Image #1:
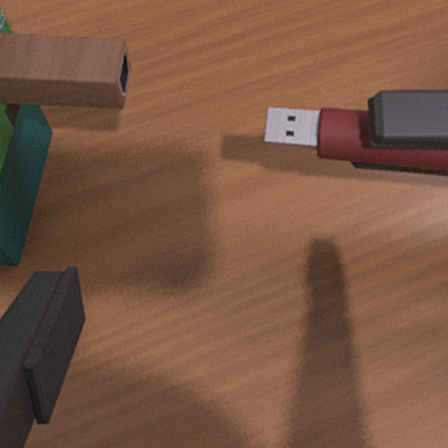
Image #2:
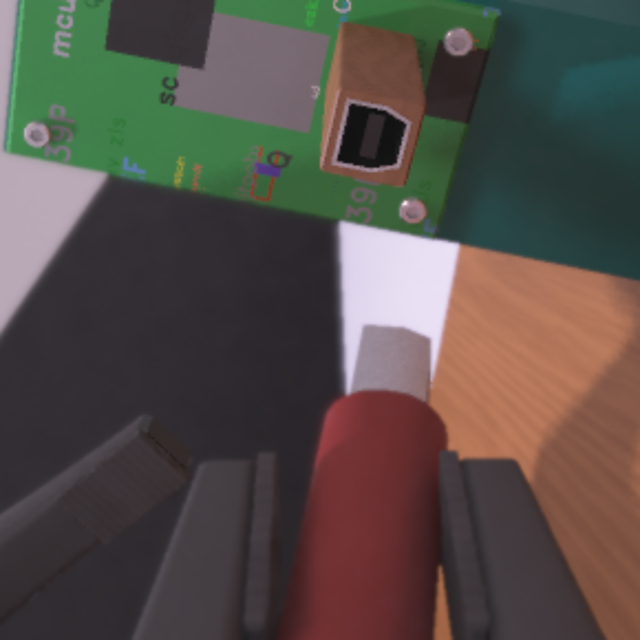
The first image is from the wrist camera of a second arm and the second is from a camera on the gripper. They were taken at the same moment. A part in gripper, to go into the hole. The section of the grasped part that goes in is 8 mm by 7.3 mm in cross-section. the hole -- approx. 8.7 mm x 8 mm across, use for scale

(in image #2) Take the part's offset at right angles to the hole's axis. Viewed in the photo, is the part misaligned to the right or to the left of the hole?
Right
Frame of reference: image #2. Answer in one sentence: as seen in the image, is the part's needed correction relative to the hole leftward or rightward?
Its needed correction is leftward.
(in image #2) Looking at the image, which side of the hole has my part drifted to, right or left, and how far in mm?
Right, 1.8 mm
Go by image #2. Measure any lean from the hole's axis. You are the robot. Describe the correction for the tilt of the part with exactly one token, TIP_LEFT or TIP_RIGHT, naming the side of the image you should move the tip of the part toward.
TIP_LEFT
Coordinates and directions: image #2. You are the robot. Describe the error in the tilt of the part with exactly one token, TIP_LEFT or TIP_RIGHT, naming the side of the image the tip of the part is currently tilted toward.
TIP_RIGHT
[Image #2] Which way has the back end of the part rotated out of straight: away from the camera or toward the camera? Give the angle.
Away from the camera, 4°
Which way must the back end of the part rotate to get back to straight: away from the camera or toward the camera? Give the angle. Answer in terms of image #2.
Toward the camera, 4°
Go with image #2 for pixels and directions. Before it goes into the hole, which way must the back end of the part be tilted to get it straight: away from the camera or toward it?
The back end must be tilted 4° toward the camera.
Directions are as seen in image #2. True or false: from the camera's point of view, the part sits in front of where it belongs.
False
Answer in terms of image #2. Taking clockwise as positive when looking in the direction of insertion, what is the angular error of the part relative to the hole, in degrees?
-13°
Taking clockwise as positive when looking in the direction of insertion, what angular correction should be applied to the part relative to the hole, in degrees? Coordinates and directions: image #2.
13°
